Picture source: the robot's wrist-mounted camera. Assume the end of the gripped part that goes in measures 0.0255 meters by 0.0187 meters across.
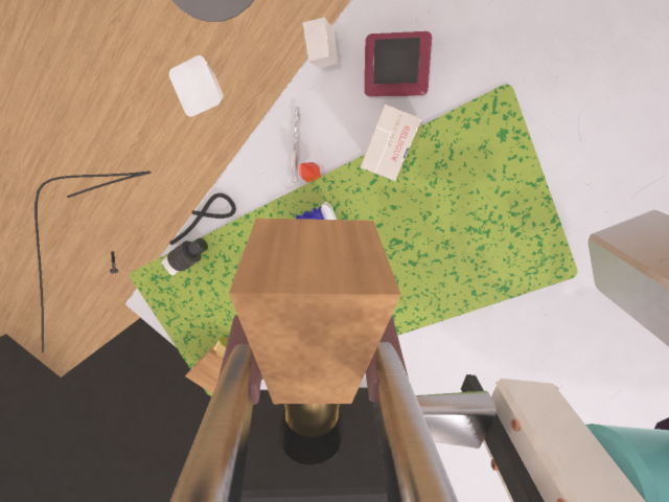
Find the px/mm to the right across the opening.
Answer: 2.8
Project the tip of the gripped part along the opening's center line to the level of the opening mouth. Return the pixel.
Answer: [312, 421]
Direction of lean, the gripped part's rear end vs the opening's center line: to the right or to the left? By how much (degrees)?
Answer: Right, 1°
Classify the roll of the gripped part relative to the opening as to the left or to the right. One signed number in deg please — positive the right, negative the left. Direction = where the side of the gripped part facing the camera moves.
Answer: 0
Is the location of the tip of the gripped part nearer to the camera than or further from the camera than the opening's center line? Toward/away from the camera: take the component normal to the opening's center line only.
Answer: Further
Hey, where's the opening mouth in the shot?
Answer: [311, 427]
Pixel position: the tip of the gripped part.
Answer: [311, 407]
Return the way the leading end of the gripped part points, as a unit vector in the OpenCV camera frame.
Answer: [-0.04, 0.89, 0.45]
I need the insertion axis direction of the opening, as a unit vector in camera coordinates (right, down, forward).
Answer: [-0.02, 0.90, 0.43]
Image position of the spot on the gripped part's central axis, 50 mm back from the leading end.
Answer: [314, 290]
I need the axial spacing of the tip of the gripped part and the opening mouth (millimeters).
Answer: 7.0 mm
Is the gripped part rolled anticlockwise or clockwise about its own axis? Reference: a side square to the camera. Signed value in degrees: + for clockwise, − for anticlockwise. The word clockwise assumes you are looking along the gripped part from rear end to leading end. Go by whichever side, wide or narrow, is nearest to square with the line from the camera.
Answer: -1
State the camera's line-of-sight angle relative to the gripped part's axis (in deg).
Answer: 41°
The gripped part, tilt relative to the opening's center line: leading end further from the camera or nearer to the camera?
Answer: Further
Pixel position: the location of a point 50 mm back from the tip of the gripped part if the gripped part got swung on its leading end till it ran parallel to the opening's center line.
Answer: [311, 287]
